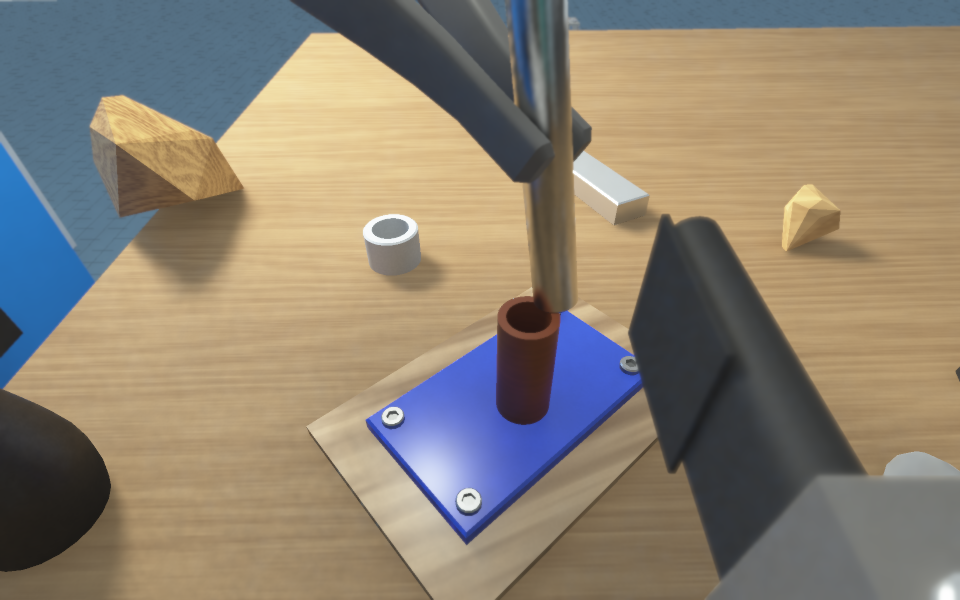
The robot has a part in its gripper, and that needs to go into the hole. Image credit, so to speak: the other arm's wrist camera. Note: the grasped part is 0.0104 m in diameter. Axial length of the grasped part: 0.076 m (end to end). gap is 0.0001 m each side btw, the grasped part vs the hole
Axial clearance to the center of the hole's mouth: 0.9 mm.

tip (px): [555, 303]
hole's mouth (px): [528, 316]
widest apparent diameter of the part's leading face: 35 px
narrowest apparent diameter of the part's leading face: 20 px
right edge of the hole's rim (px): [551, 319]
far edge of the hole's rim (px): [530, 301]
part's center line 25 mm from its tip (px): [549, 205]
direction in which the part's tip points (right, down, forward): [0.13, 0.82, 0.56]
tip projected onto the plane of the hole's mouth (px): [555, 306]
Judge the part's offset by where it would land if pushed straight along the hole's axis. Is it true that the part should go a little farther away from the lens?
No
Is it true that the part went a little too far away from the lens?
Yes
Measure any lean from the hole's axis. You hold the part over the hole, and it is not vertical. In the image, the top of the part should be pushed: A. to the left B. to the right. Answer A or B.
B
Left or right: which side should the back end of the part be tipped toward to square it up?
Right
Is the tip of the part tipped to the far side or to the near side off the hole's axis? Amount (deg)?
6° to the near side
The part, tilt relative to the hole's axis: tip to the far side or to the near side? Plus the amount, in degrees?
6° to the near side
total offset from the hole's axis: 7.5 mm
